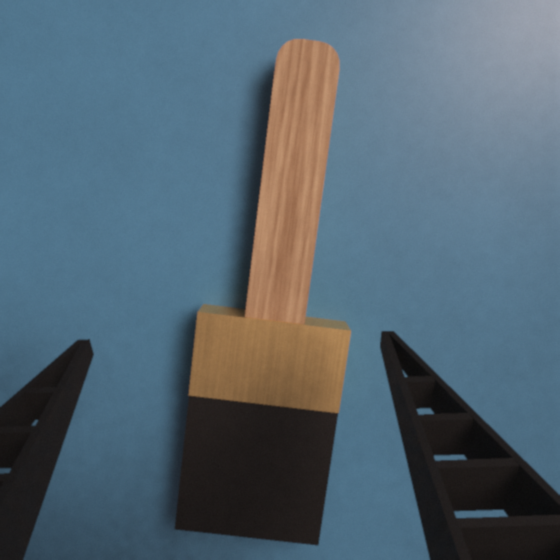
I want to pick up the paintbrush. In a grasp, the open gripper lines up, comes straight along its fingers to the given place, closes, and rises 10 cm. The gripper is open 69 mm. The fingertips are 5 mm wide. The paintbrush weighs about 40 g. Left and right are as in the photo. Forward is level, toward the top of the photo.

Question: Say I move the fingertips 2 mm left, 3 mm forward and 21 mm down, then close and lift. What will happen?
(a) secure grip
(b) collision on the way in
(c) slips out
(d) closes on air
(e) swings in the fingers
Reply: d

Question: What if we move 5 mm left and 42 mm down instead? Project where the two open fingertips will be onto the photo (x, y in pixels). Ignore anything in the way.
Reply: (122, 312) and (340, 306)
